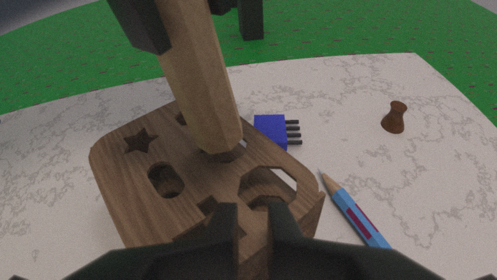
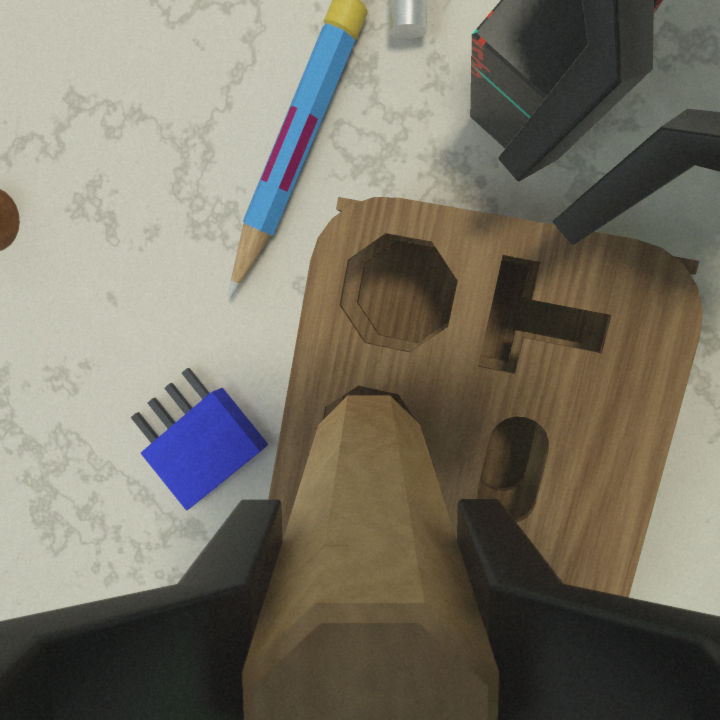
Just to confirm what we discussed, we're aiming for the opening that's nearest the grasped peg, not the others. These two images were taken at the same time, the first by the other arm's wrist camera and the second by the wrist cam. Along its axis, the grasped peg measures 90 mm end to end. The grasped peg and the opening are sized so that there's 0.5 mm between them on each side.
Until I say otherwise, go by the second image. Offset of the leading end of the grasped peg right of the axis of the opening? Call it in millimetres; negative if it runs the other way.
1.3

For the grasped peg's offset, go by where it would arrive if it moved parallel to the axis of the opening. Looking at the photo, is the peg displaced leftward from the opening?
No

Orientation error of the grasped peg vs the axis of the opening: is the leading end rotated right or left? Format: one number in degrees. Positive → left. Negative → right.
9

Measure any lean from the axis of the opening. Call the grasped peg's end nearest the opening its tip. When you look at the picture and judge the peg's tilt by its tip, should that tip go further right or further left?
The tip should go further right.

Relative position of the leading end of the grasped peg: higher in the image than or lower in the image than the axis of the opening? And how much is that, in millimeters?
Higher, 0.6 mm

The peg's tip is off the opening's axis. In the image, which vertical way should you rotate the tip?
Down

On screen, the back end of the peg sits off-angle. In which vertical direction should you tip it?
Up
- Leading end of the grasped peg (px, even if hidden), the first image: (220, 136)
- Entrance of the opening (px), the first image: (223, 146)
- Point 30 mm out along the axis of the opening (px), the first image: (215, 99)
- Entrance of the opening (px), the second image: (369, 437)
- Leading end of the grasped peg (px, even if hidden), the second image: (369, 443)
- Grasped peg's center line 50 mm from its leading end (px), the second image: (369, 537)
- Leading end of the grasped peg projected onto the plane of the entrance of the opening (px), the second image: (374, 435)
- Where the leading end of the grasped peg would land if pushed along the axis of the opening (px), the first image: (222, 148)
